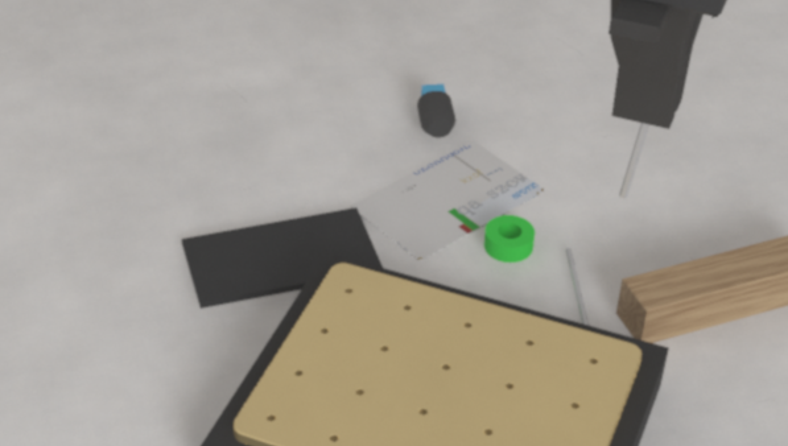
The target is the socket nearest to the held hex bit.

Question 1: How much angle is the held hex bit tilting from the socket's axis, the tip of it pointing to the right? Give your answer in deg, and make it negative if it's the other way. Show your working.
Tip at (622, 196)
30 mm back along its center line: (641, 135)
If it were straight, that would be at (633, 132)
The difference has a component of 8.2 px to the right
At about 2.79 px/mm, that's 8.2 / 2.79 = 2.9 mm
Its upper end leans asin(2.9 / 30) = 6° that way, so its tip points to the left
=> -6
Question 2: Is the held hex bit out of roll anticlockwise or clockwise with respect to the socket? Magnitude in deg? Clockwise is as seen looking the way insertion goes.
Unclear from this view: somewhere between 40 degrees clockwise and 18 degrees anticlockwise. A closer look or another angle would help.
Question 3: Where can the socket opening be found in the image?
(593, 360)
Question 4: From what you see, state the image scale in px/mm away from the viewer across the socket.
1.7
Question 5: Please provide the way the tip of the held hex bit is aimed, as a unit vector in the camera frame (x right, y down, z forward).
[-0.06, 0.68, 0.73]
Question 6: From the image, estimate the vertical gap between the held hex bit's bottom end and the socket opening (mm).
89.4 mm
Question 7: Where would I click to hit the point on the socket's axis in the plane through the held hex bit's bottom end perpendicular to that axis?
(621, 198)
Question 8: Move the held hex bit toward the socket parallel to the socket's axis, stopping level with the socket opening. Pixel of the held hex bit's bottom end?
(594, 358)
